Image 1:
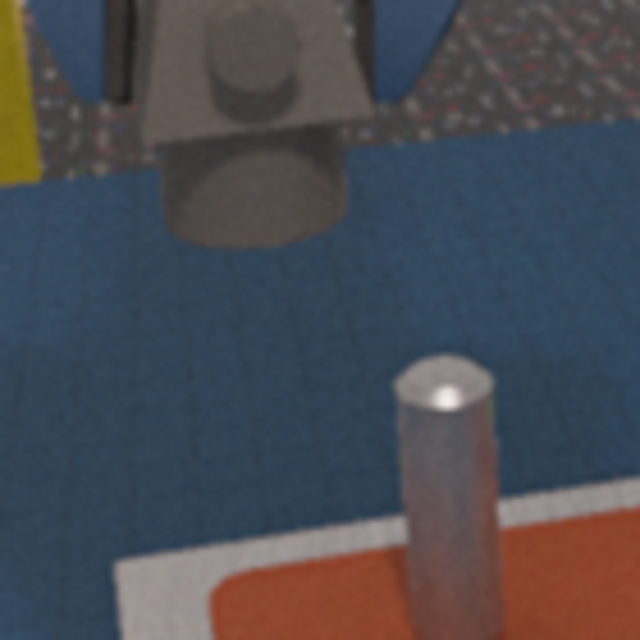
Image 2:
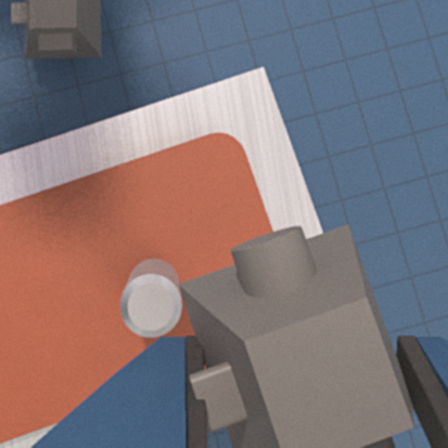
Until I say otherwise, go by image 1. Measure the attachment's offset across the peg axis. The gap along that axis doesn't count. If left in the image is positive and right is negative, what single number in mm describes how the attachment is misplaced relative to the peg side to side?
+19 mm

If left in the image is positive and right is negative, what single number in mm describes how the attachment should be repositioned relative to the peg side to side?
-19 mm

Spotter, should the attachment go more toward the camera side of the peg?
Yes
